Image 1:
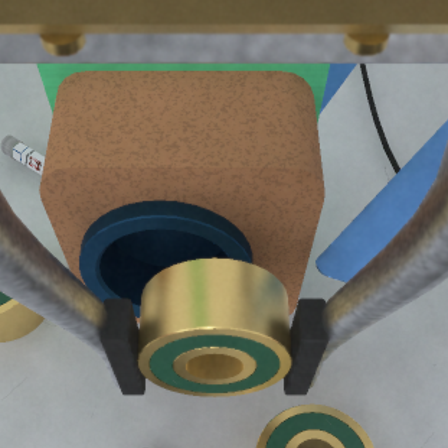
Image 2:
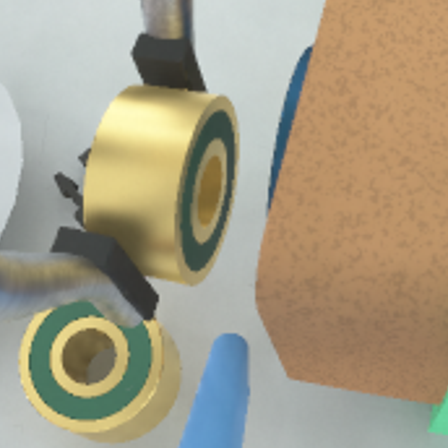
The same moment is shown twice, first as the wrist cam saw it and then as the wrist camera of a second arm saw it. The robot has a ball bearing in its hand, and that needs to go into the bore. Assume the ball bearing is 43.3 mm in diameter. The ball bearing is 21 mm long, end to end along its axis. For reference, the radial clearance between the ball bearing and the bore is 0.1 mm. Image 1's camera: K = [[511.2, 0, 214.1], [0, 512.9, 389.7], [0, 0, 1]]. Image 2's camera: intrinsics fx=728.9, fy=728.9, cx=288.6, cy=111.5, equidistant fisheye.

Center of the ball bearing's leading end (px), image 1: (214, 304)
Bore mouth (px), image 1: (167, 277)
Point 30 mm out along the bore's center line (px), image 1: (163, 360)
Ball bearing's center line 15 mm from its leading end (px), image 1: (214, 349)
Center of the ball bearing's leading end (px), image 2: (210, 191)
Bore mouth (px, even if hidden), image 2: (297, 161)
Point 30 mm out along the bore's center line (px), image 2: (180, 143)
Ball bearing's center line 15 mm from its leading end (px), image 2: (149, 180)
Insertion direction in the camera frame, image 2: [0.97, 0.14, -0.20]
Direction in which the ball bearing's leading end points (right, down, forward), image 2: [0.97, 0.14, -0.20]
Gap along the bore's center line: 16 mm
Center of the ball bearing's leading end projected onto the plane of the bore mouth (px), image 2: (278, 202)
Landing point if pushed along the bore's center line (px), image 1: (214, 261)
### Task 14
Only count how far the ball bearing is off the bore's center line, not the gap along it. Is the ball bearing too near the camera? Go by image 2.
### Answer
Yes
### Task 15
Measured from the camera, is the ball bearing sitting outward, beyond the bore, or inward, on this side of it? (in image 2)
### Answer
Inward
